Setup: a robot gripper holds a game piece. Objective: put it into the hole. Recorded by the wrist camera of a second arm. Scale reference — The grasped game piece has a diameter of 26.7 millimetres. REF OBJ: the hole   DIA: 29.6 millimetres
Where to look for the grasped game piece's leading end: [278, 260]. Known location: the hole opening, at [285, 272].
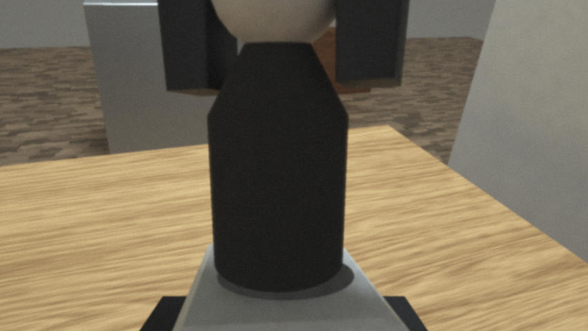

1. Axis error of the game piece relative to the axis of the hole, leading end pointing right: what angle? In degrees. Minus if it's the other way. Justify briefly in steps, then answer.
Leading end at [278, 260]
30 mm back along its center line: [277, 116]
If it were straight, that would be at [276, 115]
The difference has a component of 1.3 px right
At about 5.1 px/mm, that's 1.3 / 5.1 = 0.3 mm
Its back end leans asin(0.3 / 30) = 1° that way, so its leading end points left
=> -1
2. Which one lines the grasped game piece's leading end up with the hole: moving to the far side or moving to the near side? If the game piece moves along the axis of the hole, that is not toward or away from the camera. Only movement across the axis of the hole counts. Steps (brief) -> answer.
Leading end at [278, 260], hole at [285, 272]
Gap along the axis ≈ 3.8 mm
Pushed straight in, it lands at [278, 277]
Its miss has a component of 4.6 px to the near side
Scale that way ≈ 1.61 px/mm
Offset = 4.6 / 1.61 = 2.9 mm
=> Far side
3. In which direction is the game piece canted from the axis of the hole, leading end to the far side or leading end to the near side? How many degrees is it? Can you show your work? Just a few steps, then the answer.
If it were straight, the game piece would be seen about 72° from end-on
It's seen about 64° from end-on
Its back end leans 72 - 64 = 8° to the near side, so its leading end points to the far side
=> 8° to the far side
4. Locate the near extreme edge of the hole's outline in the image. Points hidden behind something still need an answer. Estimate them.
[286, 300]
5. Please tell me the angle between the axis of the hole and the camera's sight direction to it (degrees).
71
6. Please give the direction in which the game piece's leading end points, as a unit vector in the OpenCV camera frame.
[0.00, 0.97, 0.26]
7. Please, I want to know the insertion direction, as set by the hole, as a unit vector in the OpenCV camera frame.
[0.01, 0.99, 0.11]
